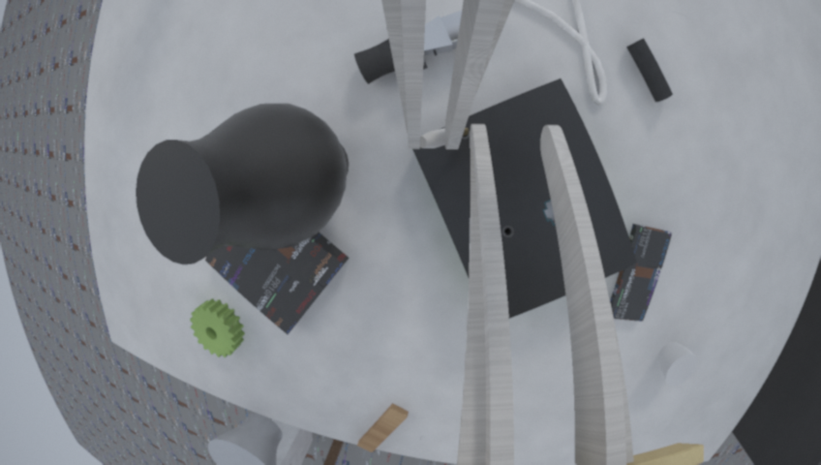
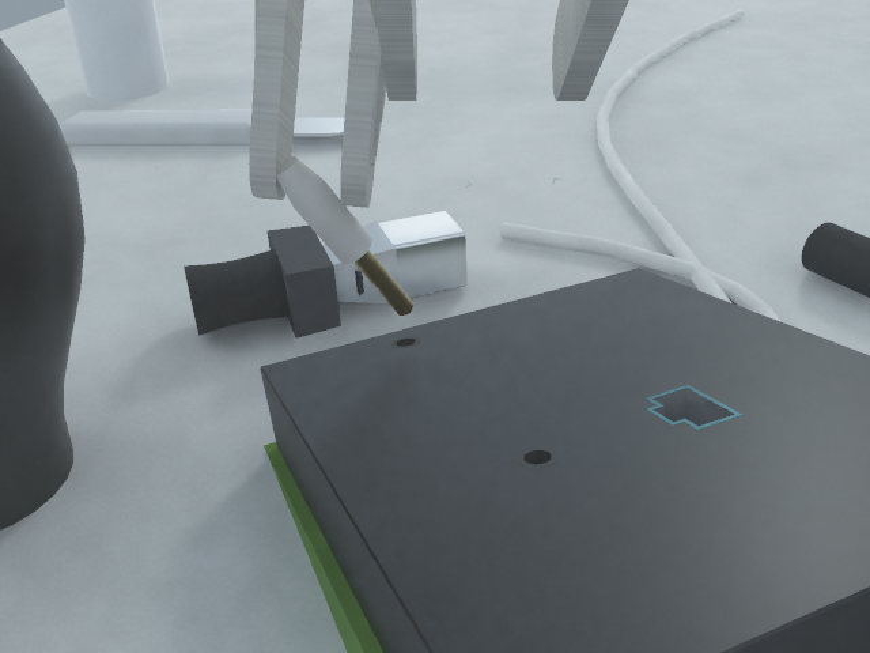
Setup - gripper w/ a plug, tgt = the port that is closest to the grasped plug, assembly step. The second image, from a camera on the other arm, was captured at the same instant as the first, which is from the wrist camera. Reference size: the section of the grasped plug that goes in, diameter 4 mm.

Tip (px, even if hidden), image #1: [466, 131]
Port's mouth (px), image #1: [464, 133]
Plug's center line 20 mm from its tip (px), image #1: [446, 136]
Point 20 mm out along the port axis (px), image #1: [462, 125]
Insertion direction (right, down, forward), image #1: [0.21, -0.10, 0.97]
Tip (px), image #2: [407, 310]
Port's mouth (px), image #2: [405, 342]
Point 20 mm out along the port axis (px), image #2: [392, 251]
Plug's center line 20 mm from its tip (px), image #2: [350, 242]
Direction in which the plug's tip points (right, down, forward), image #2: [0.54, 0.65, 0.54]
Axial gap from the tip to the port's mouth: 7 mm
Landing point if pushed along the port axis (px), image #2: [412, 342]
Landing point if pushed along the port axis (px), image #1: [467, 133]

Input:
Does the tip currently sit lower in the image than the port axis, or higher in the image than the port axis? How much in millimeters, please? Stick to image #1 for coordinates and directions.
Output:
0 mm

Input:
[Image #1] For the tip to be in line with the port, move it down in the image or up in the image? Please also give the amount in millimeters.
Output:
0 mm

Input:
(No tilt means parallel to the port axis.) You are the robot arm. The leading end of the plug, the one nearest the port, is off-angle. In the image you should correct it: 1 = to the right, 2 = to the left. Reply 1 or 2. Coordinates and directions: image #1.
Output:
2

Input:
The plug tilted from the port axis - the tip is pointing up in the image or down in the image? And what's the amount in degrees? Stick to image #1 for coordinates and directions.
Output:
16.9° up
